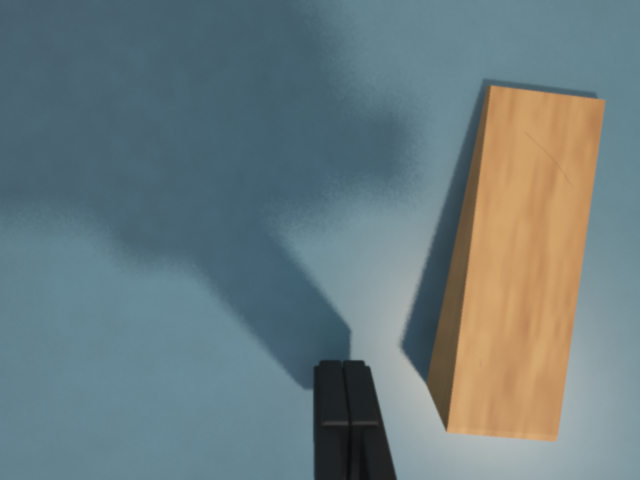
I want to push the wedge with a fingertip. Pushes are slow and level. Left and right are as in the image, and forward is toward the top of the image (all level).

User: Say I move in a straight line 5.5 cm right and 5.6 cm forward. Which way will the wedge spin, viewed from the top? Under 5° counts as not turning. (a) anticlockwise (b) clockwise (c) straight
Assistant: b

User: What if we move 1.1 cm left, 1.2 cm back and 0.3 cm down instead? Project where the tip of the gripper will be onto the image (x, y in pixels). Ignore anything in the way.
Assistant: (304, 422)
